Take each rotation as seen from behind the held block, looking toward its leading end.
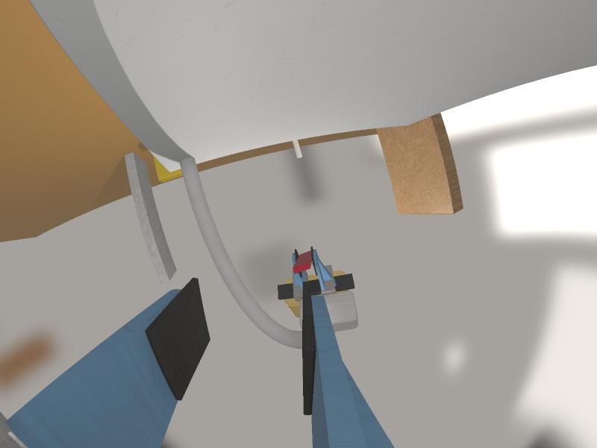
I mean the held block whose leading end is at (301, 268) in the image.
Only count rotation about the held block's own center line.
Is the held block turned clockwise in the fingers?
Yes
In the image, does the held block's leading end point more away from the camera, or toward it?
Toward
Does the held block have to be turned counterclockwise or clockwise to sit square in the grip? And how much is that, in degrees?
Counterclockwise, 11°
